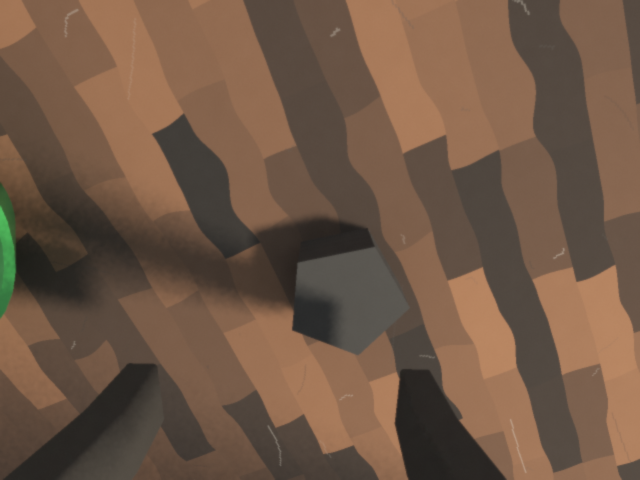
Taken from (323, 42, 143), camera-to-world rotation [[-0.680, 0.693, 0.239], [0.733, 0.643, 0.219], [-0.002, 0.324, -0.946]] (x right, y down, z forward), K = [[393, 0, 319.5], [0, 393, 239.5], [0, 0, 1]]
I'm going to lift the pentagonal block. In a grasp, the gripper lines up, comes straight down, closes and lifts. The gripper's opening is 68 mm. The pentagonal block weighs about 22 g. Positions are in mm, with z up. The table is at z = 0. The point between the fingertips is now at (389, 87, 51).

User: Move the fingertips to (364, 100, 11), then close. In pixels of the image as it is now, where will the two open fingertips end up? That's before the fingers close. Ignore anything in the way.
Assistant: (270, 299) and (451, 303)

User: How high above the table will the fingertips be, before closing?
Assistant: 11 mm

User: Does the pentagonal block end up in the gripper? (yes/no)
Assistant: yes
